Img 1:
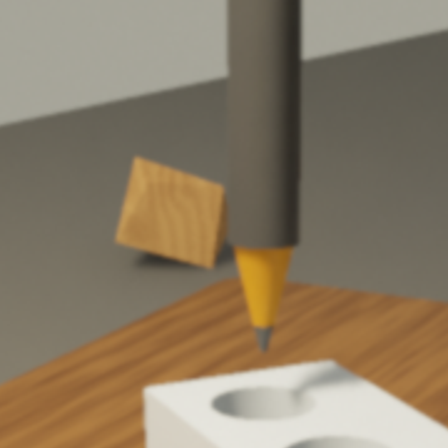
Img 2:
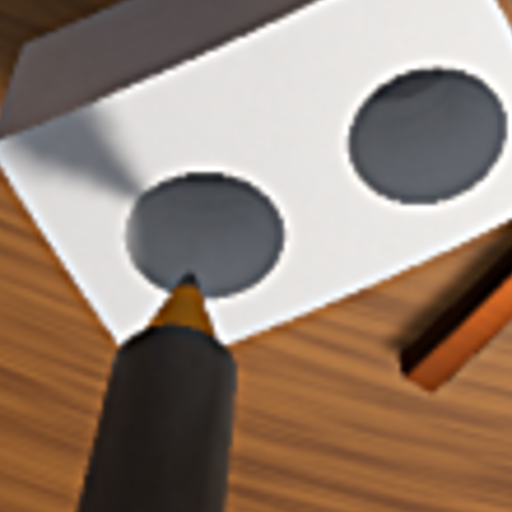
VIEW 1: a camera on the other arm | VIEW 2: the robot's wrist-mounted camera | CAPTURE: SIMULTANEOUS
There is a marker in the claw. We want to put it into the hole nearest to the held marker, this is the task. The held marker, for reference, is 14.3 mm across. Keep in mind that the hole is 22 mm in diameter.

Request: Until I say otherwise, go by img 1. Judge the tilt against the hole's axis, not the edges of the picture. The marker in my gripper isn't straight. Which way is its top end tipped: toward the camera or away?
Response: Away from the camera.

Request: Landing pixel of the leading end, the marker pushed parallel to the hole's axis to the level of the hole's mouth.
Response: x=264, y=400

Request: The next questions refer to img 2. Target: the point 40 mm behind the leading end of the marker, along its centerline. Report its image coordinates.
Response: x=159, y=466

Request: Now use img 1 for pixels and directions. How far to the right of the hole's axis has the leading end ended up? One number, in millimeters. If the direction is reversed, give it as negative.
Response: 0

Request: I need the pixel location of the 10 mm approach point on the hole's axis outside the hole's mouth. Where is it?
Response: x=262, y=356

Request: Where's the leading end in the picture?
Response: x=263, y=351

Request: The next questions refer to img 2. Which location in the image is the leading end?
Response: x=189, y=276

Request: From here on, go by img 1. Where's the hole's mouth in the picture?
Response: x=263, y=403

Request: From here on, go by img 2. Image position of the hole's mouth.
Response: x=204, y=237

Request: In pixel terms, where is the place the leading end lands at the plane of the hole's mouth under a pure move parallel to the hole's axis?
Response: x=190, y=237

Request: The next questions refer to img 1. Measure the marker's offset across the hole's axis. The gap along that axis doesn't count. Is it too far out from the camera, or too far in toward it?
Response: Too far out from the camera, 2 mm.

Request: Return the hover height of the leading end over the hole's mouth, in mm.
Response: 11 mm

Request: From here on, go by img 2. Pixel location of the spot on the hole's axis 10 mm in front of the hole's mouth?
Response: x=204, y=275

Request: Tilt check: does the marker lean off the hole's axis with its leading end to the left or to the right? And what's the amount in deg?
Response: Right, 4°

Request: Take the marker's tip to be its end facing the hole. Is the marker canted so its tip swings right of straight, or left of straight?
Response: Right
